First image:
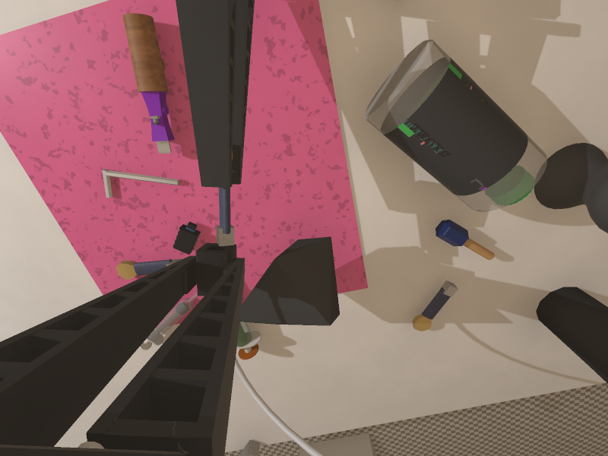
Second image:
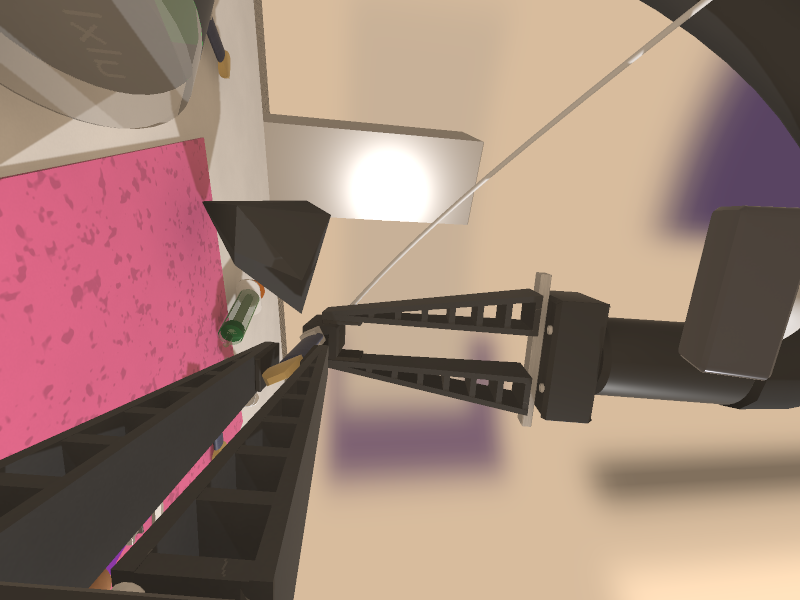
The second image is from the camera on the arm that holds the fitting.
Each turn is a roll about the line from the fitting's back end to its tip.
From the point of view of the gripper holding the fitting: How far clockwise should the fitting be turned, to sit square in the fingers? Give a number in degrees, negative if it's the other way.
26
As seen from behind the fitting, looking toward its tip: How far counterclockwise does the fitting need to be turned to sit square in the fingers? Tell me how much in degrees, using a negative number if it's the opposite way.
-26
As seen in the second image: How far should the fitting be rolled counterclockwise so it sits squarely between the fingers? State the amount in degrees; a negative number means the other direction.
-26
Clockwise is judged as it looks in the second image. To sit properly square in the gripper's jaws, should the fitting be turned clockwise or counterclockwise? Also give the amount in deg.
Clockwise, 26 degrees
